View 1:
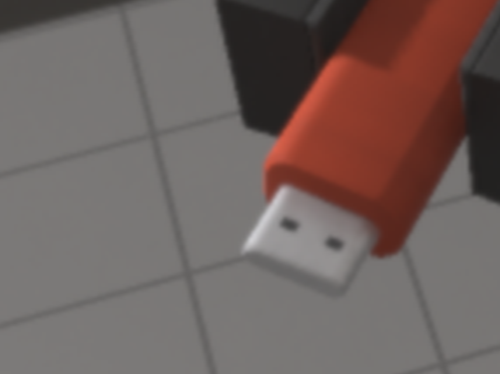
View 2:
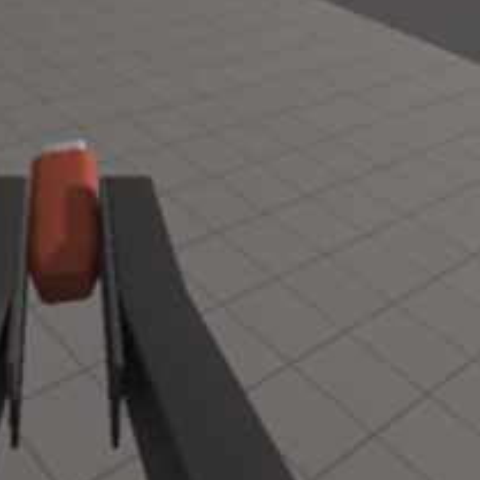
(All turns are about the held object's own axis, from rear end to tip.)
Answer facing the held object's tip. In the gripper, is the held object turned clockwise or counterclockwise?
Clockwise

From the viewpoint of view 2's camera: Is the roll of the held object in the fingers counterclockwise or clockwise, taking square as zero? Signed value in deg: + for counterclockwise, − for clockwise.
11

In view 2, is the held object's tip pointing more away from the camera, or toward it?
Away

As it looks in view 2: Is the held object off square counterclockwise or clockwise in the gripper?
Counterclockwise
